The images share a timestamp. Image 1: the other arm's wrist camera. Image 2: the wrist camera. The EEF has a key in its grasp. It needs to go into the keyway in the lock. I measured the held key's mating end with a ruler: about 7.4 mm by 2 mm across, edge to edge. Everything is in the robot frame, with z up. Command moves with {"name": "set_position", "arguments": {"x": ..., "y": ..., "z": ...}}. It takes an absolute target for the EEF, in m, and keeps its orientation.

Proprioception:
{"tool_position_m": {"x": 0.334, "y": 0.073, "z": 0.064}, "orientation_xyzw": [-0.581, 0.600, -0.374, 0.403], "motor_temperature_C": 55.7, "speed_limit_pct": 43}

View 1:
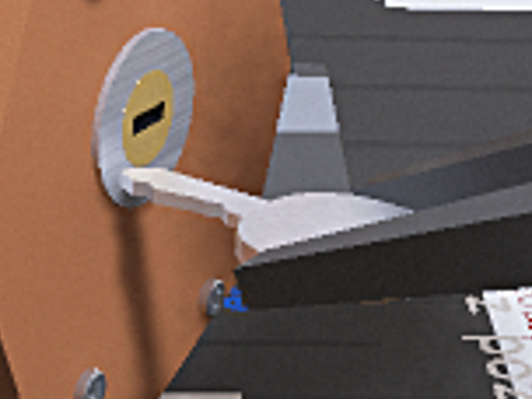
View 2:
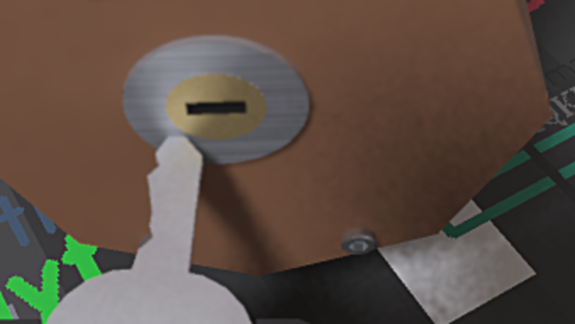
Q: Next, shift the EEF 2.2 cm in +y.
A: {"name": "set_position", "arguments": {"x": 0.334, "y": 0.095, "z": 0.064}}
